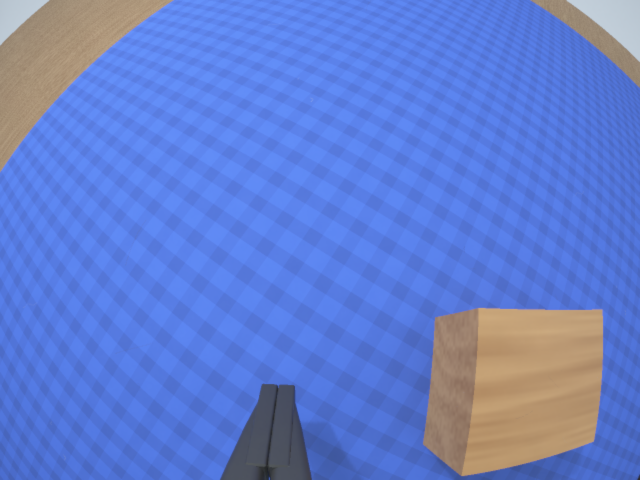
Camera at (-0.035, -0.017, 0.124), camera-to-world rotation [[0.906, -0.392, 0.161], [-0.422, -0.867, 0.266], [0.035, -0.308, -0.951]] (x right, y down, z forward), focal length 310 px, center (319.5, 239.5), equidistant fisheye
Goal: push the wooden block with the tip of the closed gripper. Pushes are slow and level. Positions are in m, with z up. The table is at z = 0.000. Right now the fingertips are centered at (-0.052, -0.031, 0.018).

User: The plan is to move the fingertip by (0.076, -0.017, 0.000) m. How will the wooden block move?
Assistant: It slides, and turns clockwise by about 10° (seen from above).

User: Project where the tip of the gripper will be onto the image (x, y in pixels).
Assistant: (483, 337)

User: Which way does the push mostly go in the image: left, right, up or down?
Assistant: right
